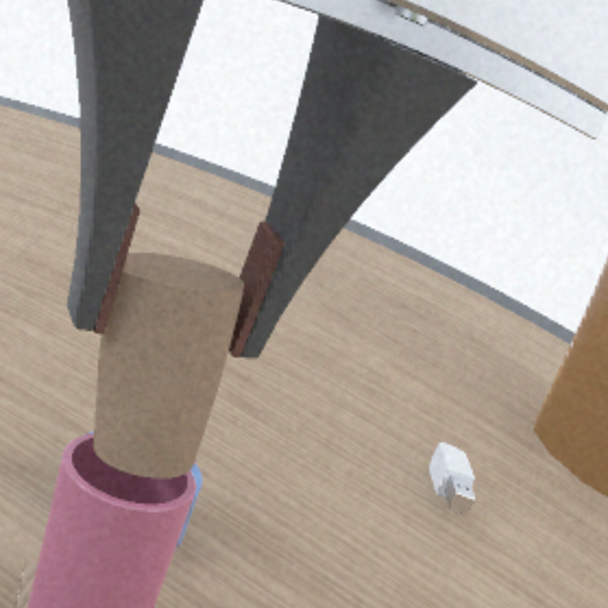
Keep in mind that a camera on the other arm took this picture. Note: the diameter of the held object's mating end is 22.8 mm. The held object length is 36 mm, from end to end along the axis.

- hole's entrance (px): (130,468)
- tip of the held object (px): (143,453)
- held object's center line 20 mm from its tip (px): (162,356)
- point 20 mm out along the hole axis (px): (155,377)
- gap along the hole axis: 3.3 mm
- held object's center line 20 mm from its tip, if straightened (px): (169,361)
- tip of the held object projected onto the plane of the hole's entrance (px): (139,467)
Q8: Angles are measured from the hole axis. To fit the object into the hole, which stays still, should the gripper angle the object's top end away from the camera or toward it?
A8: Angle the top end 4.5 degrees toward the camera.
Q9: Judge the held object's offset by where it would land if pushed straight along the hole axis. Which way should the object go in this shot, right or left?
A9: It should go left.
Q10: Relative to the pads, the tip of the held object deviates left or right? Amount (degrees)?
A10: 4.6° right
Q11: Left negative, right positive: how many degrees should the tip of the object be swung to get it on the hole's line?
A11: -4.4°
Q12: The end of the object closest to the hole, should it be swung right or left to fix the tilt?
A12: It should be swung left.
